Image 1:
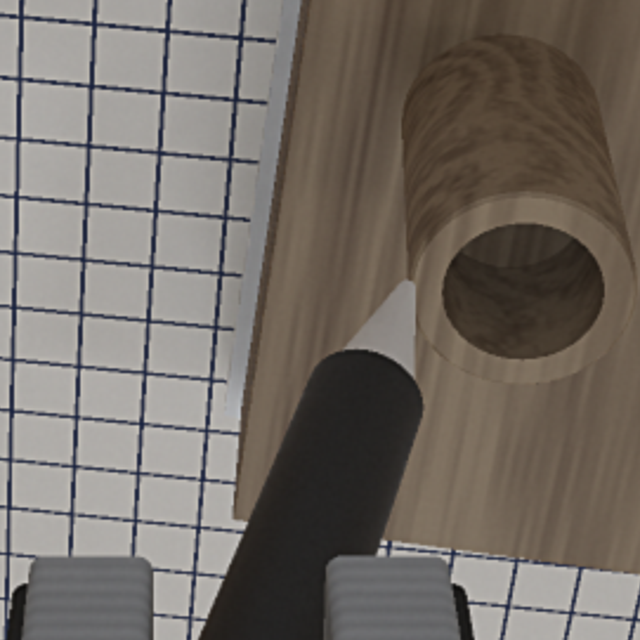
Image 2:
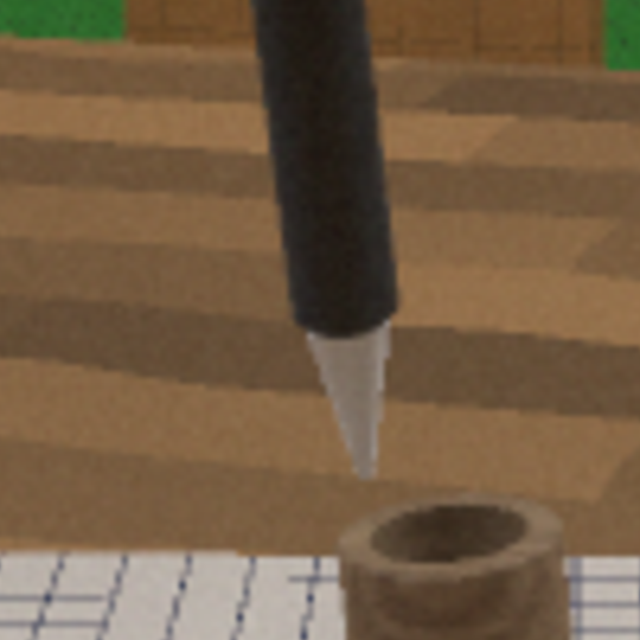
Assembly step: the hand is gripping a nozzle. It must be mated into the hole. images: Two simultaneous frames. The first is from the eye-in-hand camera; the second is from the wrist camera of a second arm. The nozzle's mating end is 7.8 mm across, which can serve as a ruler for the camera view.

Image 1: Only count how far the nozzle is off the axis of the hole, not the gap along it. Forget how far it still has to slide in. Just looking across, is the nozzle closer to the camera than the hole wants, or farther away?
closer
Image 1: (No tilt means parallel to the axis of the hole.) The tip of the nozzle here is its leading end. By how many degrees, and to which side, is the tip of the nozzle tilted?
13° to the right
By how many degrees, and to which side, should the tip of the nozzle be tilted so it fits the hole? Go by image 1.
13° to the left
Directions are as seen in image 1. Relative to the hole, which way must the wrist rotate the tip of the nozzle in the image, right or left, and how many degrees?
Left, 13 degrees
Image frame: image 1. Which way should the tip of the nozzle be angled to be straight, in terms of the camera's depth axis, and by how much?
Toward the camera, 2°
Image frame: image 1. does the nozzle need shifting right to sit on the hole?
yes
